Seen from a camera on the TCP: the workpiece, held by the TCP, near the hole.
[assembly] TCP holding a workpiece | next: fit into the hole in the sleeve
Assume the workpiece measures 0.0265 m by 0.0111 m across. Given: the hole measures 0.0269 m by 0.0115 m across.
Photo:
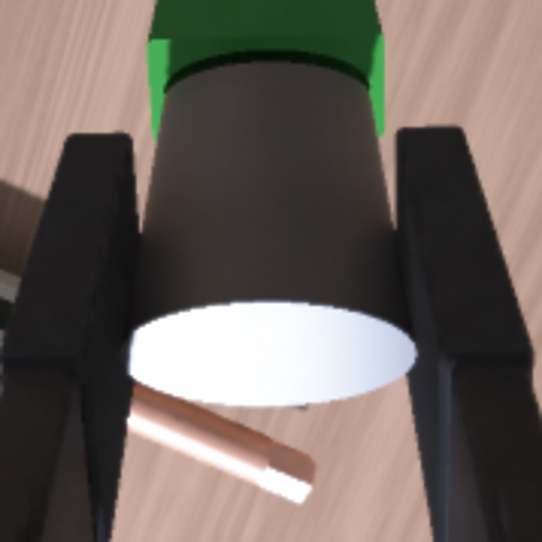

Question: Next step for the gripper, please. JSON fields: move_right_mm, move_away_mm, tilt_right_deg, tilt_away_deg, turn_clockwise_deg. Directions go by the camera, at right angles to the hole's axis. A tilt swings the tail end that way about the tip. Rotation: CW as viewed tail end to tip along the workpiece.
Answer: {"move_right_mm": 0.0, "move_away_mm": 0.0, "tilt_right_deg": 0, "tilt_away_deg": 0, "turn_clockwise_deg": 0}
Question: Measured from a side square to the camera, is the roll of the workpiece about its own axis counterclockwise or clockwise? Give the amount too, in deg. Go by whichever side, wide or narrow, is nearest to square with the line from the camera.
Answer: Counterclockwise, 2°
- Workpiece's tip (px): (266, 101)
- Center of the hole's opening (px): (266, 89)
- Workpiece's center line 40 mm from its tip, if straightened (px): (269, 315)
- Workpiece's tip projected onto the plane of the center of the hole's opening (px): (266, 89)
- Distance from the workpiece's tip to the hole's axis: 0.0 mm
